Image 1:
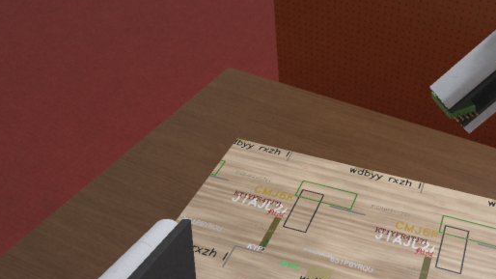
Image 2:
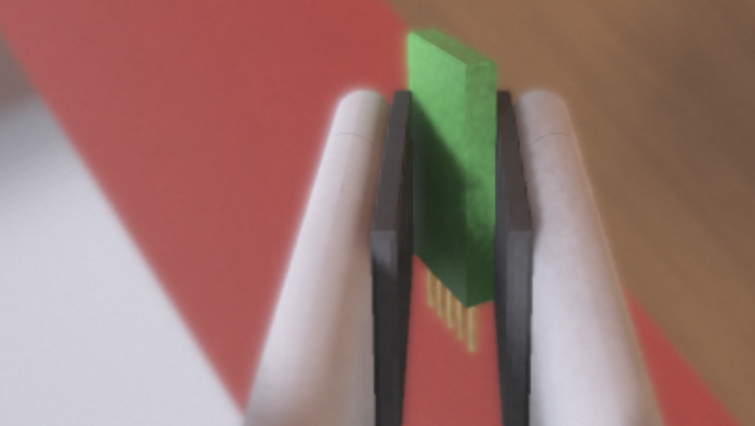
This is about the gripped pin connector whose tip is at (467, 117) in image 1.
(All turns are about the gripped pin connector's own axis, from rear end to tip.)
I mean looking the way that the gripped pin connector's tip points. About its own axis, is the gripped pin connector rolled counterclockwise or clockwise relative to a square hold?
Counterclockwise

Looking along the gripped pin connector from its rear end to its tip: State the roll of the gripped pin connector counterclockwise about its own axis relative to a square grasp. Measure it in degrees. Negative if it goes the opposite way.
27.3

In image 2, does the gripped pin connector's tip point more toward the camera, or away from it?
Away

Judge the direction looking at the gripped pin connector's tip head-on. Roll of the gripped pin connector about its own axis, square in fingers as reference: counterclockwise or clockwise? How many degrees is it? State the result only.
27.3 degrees clockwise
